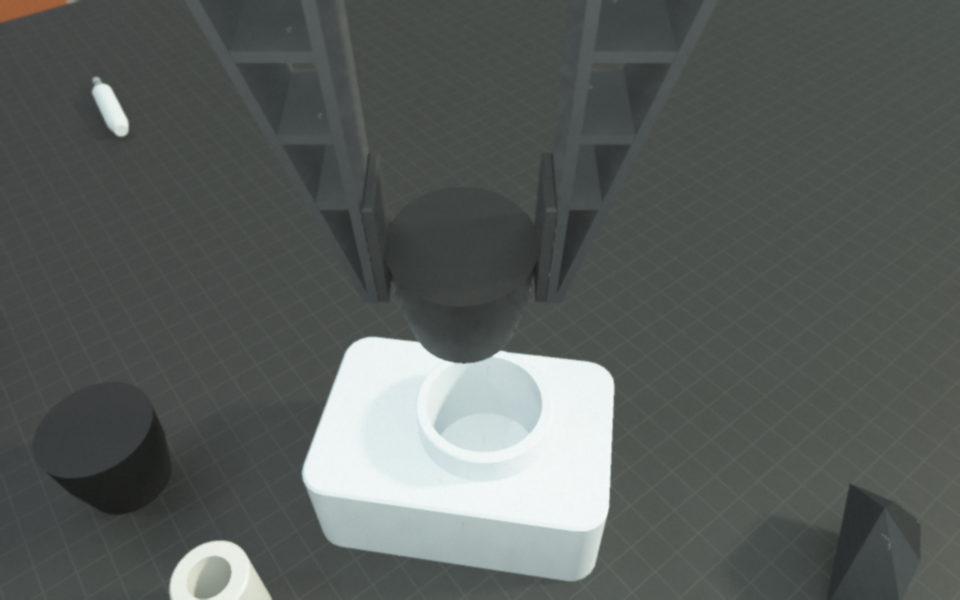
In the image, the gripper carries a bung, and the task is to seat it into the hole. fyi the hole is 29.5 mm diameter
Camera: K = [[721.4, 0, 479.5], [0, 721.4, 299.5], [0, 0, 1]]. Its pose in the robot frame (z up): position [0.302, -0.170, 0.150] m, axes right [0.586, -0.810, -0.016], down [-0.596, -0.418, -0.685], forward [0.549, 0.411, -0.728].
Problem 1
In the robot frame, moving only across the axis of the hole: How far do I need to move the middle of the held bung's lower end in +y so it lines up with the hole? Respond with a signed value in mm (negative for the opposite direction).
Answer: -4.9
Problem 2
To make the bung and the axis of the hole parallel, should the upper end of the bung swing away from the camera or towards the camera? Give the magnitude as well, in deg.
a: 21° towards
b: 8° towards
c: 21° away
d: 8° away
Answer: d
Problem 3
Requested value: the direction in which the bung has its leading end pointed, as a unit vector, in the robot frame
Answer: [0.10, 0.09, -0.99]
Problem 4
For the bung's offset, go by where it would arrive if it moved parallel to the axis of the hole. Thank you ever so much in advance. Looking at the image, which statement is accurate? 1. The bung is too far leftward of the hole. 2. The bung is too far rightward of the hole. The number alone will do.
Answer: 1
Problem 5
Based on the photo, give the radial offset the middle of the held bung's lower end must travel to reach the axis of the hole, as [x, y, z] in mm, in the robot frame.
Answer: [0.4, -4.9, 0.0]
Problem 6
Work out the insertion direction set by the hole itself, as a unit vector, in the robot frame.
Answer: [0.00, 0.00, -1.00]
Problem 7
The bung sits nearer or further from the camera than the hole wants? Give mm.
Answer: Further, 2.7 mm.
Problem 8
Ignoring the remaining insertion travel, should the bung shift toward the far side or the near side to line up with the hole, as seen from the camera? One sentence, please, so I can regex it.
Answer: It should shift toward the near side.
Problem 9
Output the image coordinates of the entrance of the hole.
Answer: [484, 401]
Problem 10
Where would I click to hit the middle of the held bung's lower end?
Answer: [464, 318]
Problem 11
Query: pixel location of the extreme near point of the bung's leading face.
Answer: [465, 363]
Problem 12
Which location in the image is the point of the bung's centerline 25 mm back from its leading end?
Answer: [461, 248]
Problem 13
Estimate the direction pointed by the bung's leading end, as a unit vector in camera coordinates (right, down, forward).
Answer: [0.00, 0.58, 0.82]
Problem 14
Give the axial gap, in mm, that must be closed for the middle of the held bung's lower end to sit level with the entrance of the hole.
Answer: 28.7 mm
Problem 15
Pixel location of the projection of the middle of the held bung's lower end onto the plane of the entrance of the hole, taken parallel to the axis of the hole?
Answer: [467, 393]
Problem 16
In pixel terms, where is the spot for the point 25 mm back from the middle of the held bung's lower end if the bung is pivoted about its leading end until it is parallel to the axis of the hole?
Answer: [460, 236]
